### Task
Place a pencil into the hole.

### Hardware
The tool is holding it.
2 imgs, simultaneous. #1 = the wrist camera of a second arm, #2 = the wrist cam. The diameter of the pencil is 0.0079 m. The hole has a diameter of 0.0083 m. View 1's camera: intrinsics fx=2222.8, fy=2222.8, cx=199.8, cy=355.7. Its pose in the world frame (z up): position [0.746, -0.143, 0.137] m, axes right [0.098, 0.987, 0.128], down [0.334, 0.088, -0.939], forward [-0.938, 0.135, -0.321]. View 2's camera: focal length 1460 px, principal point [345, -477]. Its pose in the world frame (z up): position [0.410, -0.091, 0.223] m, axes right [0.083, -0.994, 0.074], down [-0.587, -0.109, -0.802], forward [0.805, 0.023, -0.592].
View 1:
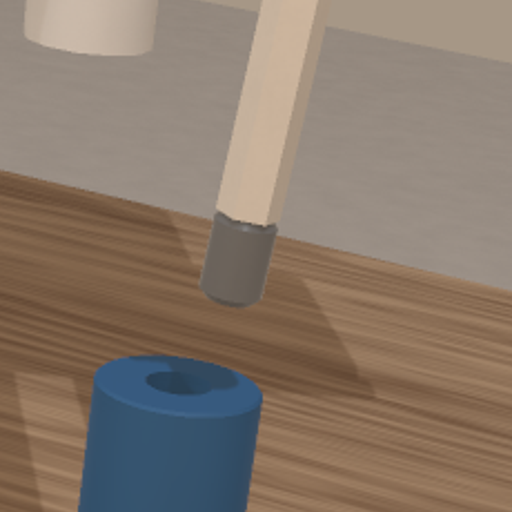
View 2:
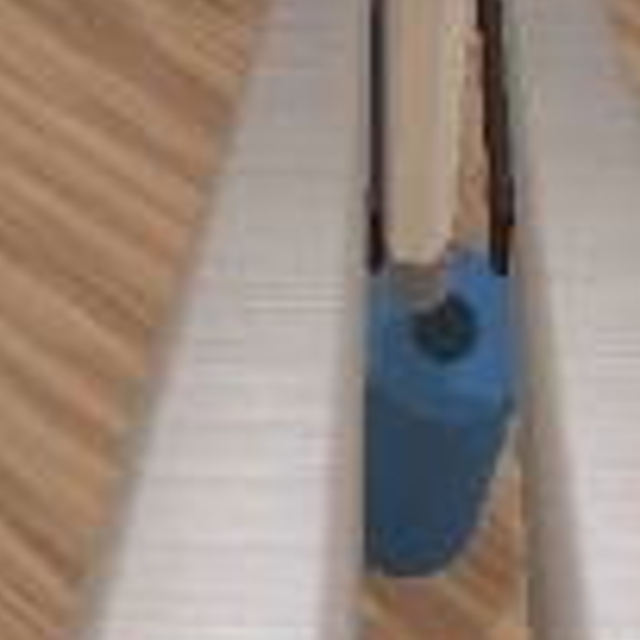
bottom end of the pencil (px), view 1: [228, 298]
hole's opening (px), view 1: [178, 383]
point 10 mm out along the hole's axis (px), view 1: [189, 305]
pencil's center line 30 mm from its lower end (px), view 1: [283, 59]
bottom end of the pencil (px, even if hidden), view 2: [413, 283]
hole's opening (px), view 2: [444, 326]
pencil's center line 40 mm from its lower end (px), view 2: [423, 64]
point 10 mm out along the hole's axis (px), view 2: [454, 284]
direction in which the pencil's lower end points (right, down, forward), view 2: [0.00, 0.82, 0.57]
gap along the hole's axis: 11.0 mm
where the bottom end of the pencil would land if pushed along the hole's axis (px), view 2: [403, 330]
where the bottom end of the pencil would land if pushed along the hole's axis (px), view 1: [216, 383]
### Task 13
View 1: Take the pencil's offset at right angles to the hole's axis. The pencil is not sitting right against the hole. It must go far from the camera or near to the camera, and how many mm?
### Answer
Near to the camera, by 1.7 mm.
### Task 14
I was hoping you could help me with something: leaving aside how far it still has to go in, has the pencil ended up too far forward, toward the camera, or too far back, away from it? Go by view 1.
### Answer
back
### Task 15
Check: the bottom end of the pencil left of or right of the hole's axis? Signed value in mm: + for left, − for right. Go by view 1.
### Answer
-4.6
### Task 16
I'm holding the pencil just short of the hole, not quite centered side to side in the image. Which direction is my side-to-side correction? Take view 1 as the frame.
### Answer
Leftward.
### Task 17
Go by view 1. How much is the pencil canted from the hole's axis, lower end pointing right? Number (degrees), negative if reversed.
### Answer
-5
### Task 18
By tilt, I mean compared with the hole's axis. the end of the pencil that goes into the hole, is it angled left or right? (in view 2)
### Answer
right
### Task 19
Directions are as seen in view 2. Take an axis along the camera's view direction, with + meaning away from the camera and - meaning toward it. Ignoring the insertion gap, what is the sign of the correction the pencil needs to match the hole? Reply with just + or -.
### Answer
+
